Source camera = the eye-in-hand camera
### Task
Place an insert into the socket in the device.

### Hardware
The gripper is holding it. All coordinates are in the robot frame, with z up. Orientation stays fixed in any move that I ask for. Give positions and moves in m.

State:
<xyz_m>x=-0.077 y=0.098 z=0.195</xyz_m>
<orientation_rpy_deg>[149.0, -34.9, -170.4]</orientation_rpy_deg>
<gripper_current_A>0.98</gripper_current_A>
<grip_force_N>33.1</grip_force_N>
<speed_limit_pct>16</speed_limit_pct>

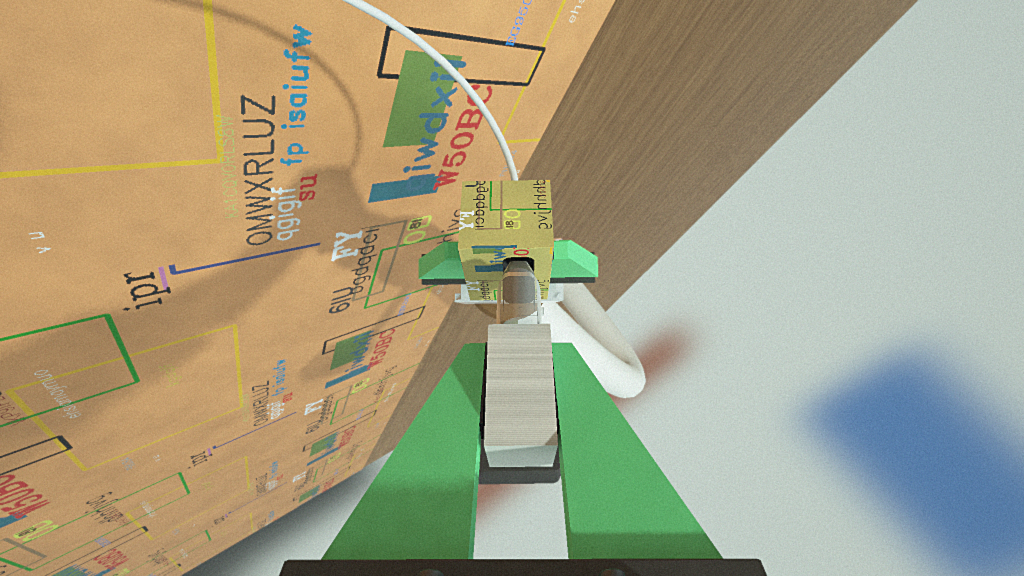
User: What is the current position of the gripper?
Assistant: x=-0.077 y=0.098 z=0.195
